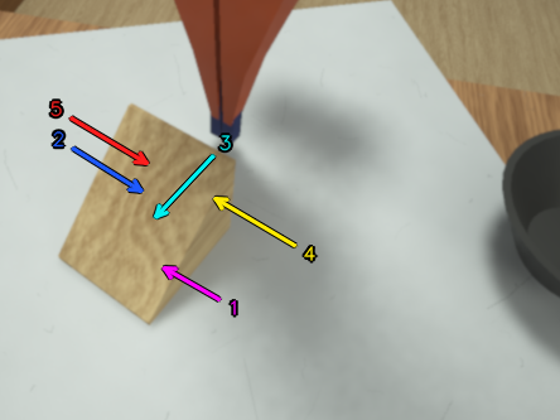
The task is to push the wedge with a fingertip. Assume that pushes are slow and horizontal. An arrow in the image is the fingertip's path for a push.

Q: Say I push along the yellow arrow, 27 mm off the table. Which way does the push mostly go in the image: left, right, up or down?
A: left

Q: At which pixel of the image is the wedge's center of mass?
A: [155, 209]

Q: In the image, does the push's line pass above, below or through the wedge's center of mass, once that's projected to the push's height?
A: Above it

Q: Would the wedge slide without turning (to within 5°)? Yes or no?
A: No
